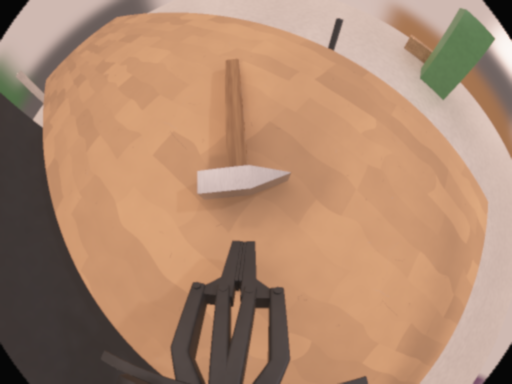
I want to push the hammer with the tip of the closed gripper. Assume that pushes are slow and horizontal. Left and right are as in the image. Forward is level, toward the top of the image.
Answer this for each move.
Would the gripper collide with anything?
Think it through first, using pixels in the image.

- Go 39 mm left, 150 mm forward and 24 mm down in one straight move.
Path of the gripper's tip: (243, 246) to (216, 111)
Height above the table: 21 mm to -3 mm
After 42 mm, a finger hits the hammer at (222, 191).
Answer: Yes
